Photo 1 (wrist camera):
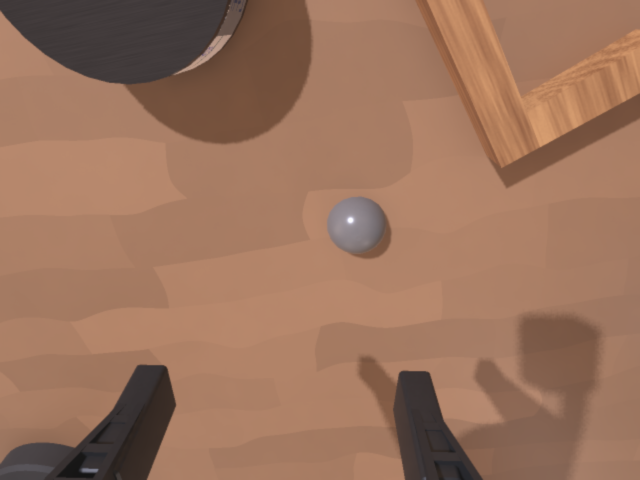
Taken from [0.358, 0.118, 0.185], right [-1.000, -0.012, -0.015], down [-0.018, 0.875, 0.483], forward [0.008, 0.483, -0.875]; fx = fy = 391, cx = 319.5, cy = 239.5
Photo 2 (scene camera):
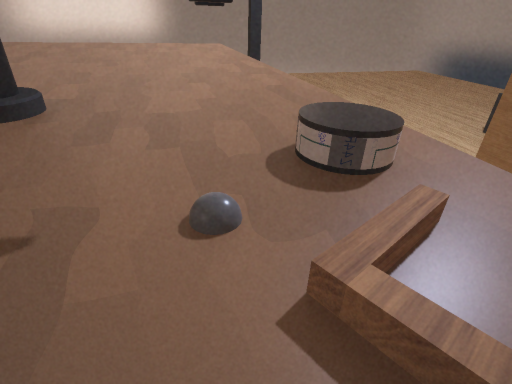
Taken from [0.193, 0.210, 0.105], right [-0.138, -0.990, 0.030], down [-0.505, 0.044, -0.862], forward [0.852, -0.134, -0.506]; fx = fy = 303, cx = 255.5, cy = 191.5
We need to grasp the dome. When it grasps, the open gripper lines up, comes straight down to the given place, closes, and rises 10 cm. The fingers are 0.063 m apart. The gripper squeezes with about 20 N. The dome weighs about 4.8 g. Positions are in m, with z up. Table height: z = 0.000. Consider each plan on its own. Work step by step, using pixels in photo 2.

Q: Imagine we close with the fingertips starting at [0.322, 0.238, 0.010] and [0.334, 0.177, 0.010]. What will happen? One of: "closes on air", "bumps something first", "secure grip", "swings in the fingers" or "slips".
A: Open fingertips: [160, 227] and [275, 207]
Their height above the table: 0.010 m
Way in: clear.
The fingers overlap it by 0.004 m from their tips.
They meet a corner or a slope.
That's too steep for friction to hold.
Answer: slips

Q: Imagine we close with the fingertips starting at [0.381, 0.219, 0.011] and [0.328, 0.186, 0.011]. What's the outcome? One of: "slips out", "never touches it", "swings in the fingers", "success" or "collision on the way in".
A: Open fingertips: [200, 171] and [261, 212]
Their height above the table: 0.011 m
Way in: clear.
The fingers overlap it by 0.003 m from their tips.
They meet a corner or a slope.
That's too steep for friction to hold.
Answer: slips out
